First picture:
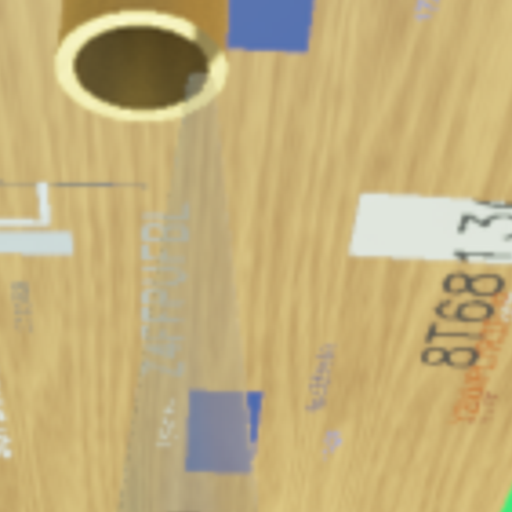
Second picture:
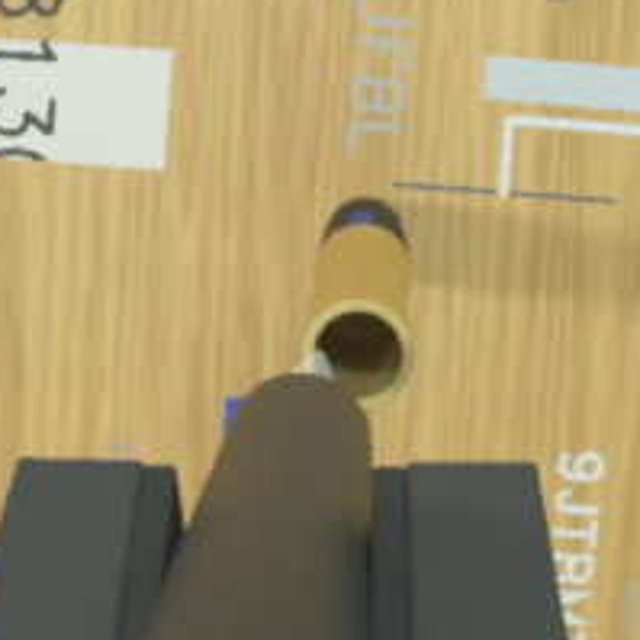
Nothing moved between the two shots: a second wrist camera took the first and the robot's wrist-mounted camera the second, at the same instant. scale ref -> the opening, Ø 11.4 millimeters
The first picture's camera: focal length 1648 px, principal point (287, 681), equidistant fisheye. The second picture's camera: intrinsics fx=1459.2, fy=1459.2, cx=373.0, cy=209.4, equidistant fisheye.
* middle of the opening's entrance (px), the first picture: (141, 68)
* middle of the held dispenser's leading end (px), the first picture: (201, 80)
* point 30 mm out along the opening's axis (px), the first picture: (123, 384)
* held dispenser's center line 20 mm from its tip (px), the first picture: (194, 284)
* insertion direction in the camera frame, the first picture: [0.00, -0.95, 0.33]
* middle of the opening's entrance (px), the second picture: (358, 354)
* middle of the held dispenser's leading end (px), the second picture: (317, 359)
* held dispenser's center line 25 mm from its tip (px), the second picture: (308, 402)
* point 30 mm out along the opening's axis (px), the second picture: (355, 407)
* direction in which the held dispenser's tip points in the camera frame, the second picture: [0.00, -0.08, 1.00]
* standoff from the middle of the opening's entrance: 1.6 mm
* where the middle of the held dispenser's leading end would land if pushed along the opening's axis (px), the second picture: (317, 356)
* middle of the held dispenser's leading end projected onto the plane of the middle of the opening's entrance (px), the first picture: (202, 65)

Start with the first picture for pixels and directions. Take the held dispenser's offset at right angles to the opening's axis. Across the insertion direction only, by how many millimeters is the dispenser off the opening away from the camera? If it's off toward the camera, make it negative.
-0.7 mm

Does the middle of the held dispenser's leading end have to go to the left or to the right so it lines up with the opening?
left

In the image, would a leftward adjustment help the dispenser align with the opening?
Yes

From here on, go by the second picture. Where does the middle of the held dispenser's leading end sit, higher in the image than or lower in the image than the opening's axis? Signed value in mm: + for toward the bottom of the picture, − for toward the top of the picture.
0.3
